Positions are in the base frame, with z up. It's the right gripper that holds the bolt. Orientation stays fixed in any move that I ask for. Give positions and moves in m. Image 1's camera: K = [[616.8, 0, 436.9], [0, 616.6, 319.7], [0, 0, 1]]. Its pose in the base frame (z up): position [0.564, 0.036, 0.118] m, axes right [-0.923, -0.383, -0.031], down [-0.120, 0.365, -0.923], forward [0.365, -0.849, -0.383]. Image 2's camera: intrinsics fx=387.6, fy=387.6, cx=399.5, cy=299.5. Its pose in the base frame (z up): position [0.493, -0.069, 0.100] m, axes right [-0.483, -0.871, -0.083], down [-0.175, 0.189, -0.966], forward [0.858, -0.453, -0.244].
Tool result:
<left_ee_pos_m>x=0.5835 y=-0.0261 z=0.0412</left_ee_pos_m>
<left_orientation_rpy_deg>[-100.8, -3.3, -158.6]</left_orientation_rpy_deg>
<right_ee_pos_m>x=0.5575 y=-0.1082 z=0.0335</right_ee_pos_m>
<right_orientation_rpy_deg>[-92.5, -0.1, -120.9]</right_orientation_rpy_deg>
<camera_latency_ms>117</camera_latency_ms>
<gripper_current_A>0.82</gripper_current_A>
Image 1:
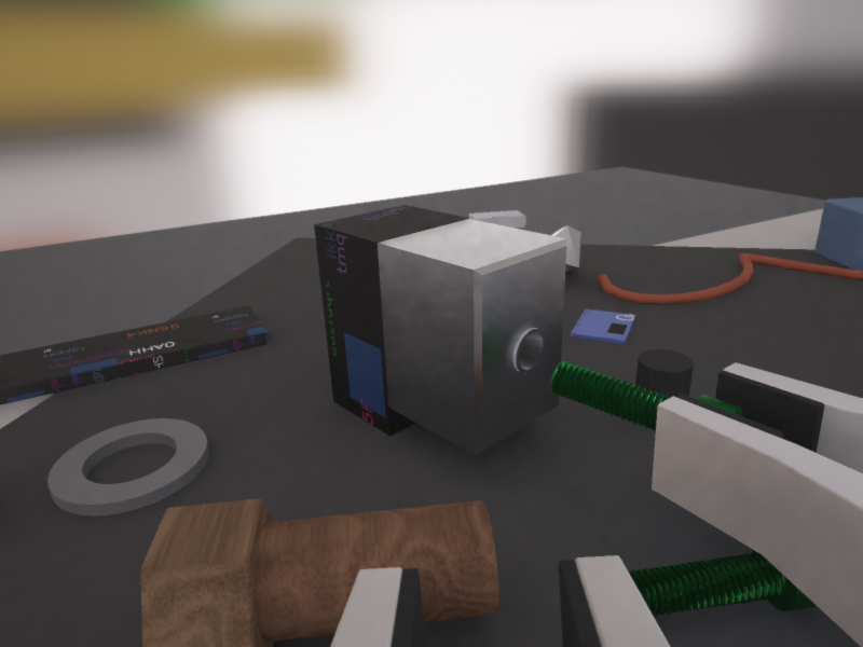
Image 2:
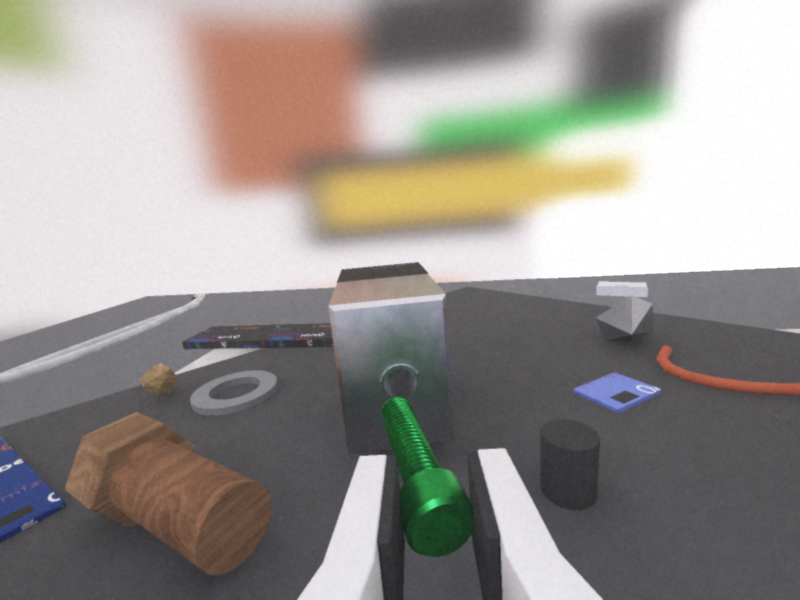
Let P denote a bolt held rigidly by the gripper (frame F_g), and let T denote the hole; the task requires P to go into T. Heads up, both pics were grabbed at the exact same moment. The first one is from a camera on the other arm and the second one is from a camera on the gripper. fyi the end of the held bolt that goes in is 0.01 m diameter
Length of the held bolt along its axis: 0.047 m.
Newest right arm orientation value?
[-92.5, -0.1, -120.9]
